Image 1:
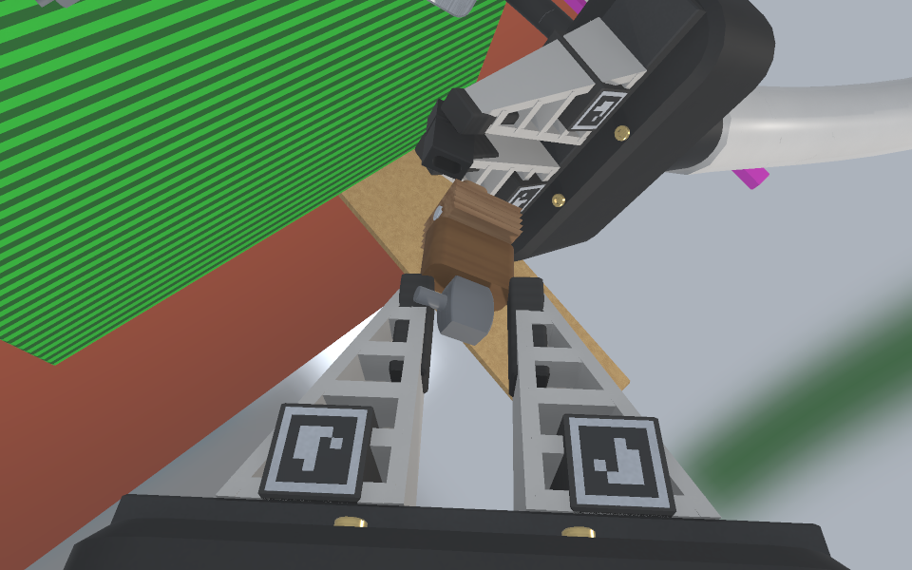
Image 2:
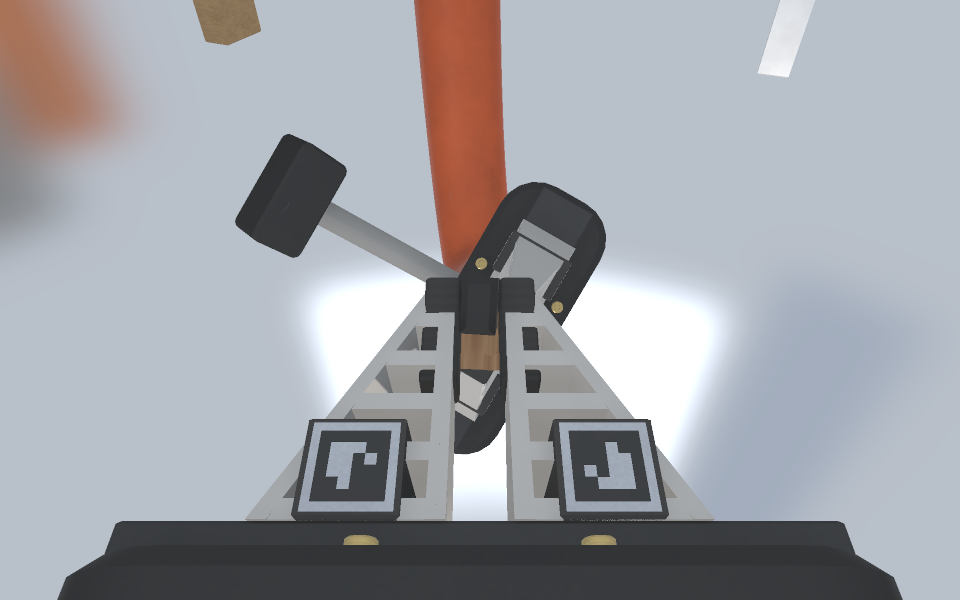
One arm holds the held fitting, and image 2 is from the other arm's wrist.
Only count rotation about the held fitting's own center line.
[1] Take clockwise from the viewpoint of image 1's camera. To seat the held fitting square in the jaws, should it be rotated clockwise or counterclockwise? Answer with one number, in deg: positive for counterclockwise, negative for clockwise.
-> 28.0
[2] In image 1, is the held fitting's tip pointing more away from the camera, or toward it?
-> Away
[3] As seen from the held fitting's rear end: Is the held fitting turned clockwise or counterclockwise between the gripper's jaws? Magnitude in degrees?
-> Clockwise, 28.0 degrees
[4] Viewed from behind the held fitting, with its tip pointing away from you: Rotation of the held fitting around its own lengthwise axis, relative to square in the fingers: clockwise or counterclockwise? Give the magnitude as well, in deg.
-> Clockwise, 28.0 degrees
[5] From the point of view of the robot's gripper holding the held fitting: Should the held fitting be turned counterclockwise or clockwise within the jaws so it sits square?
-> Counterclockwise
